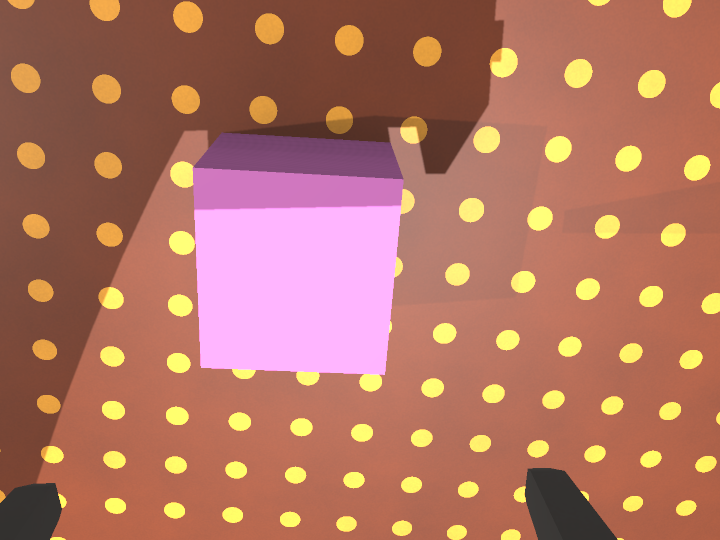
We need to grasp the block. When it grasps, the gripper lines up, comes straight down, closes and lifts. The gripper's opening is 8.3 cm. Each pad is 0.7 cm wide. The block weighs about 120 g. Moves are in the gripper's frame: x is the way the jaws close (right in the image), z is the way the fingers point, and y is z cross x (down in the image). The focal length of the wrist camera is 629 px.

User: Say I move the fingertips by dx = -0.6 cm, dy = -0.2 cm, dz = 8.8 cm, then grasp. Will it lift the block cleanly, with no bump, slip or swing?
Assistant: Yes

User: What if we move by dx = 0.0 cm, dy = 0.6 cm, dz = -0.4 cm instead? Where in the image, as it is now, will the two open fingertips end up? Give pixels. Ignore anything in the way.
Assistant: (57, 538) and (528, 522)
